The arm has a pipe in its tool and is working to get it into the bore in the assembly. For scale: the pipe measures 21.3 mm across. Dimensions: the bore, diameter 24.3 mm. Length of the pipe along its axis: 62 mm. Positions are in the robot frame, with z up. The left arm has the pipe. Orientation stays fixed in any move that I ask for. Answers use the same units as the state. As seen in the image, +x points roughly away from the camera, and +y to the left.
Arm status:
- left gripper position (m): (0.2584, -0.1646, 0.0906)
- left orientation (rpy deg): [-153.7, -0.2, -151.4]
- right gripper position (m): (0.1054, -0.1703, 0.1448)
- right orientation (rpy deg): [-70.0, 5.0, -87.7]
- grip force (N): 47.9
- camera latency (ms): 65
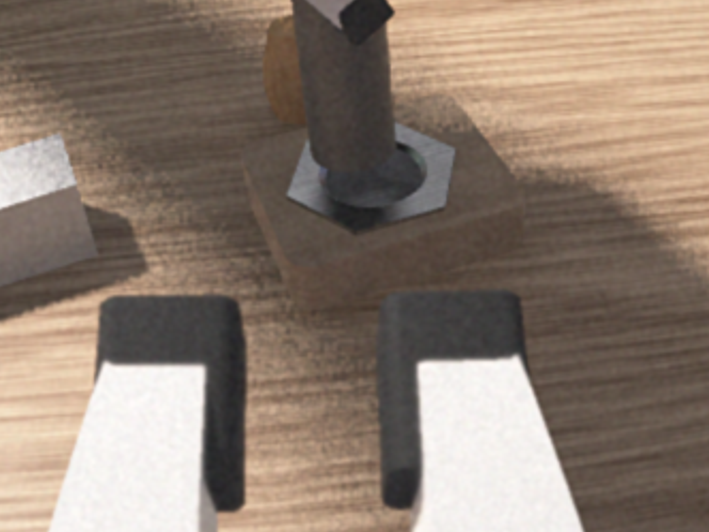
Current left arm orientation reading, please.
[-153.7, -0.2, -151.4]
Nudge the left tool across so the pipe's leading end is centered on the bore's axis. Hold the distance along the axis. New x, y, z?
(0.2578, -0.1690, 0.0906)
